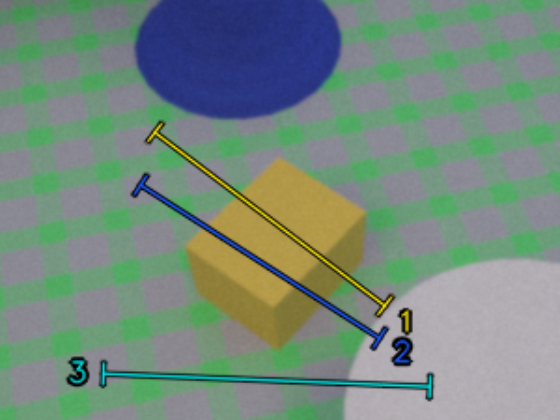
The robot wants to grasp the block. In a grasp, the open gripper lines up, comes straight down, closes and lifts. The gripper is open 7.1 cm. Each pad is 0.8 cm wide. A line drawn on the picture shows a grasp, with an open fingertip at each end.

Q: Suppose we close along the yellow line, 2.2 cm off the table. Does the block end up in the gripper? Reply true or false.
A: false
